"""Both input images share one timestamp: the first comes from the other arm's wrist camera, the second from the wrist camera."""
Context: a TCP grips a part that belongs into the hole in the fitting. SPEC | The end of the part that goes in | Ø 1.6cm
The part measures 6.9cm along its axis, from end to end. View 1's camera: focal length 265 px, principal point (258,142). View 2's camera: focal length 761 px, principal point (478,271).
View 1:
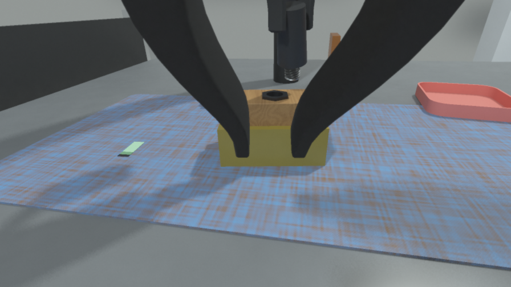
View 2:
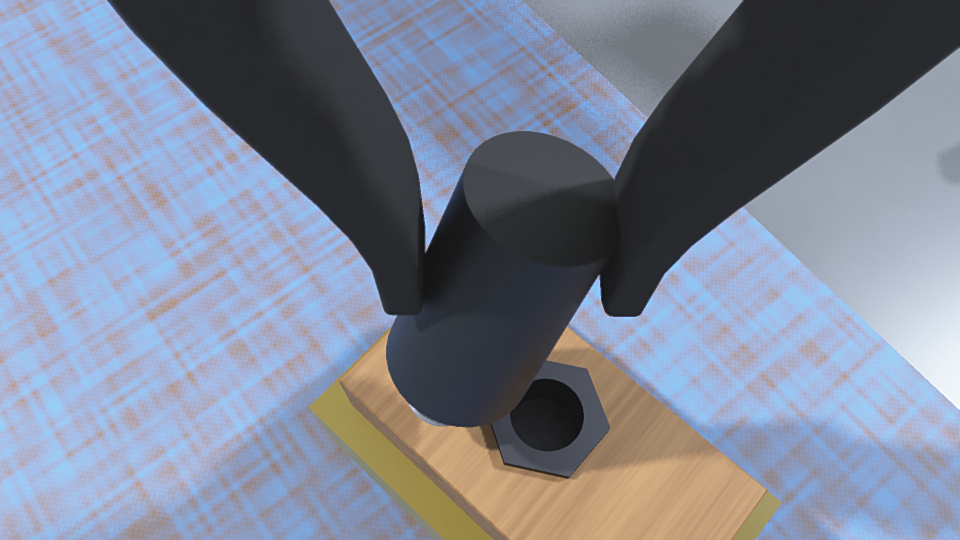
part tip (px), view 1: (292,77)
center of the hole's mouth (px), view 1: (274,94)
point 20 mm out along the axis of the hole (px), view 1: (275,73)
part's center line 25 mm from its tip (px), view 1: (291,54)
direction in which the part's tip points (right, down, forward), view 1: [0.11, 0.72, 0.69]
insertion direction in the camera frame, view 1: [0.02, 0.89, 0.46]
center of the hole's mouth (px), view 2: (546,414)
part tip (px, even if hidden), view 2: (440,393)
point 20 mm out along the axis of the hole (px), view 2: (555,389)
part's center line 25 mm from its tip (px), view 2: (469,338)
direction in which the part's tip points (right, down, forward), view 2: [-0.26, 0.54, 0.80]
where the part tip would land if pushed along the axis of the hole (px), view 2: (442,409)
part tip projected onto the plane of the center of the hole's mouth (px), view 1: (291,89)
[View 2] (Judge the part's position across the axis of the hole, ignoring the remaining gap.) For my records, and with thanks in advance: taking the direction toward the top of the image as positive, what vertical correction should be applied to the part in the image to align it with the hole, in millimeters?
-1.1 mm
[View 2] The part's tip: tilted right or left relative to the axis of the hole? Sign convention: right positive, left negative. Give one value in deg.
-14.8
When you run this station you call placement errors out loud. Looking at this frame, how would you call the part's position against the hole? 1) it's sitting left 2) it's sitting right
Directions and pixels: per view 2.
1
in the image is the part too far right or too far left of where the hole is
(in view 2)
too far left
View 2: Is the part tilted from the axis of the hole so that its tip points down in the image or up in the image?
down
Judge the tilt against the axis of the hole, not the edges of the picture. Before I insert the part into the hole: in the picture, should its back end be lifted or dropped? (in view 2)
Dropped
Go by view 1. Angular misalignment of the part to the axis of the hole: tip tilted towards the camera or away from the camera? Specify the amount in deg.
17.1° away
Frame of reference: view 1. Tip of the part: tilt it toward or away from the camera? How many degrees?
Toward, 17.1°
